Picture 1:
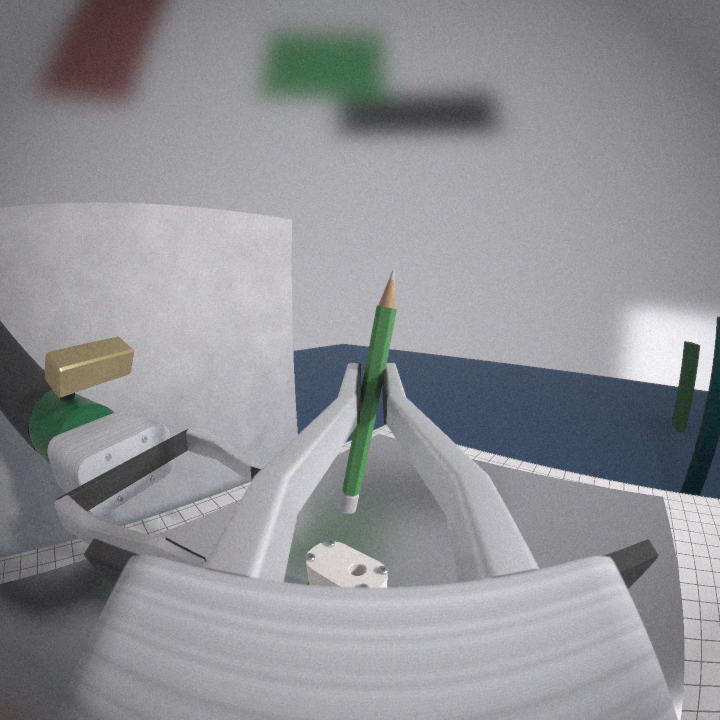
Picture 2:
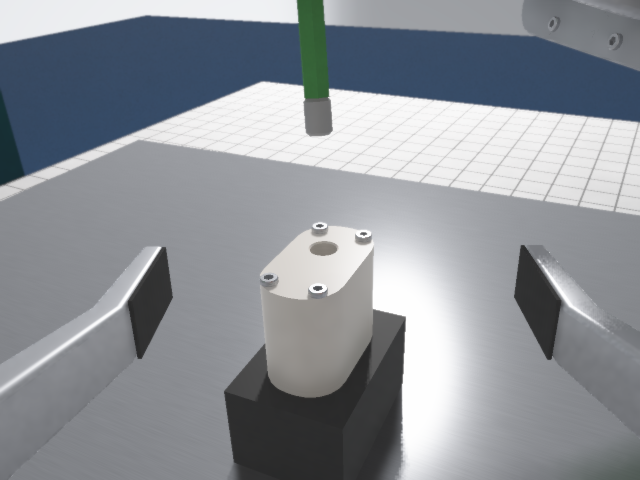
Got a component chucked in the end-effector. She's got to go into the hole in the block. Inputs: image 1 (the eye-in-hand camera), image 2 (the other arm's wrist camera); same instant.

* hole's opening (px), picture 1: [357, 569]
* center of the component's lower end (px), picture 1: [347, 510]
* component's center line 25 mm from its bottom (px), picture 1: [356, 466]
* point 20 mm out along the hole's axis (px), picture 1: [357, 543]
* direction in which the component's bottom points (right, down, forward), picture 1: [-0.18, 0.97, 0.17]
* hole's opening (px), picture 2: [323, 248]
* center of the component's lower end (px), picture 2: [319, 134]
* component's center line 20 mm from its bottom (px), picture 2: [314, 65]
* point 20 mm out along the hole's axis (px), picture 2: [321, 193]
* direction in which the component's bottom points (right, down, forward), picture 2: [0.07, 0.95, 0.31]
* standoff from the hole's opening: 41.3 mm
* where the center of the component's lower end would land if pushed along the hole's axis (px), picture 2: [323, 255]
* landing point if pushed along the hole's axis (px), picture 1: [349, 567]
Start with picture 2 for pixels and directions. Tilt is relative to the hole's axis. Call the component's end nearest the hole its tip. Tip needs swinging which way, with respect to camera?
Away from the camera.
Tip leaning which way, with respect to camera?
Toward the camera.
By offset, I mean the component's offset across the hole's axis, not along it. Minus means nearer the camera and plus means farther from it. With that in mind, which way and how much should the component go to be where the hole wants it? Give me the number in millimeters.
+4.7 mm
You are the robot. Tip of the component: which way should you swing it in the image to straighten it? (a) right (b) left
b
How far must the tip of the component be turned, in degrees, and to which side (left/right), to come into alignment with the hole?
2 degrees, left
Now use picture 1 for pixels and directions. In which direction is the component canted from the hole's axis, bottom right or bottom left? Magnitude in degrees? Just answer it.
left, 10°
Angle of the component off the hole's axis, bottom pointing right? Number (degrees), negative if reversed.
-10
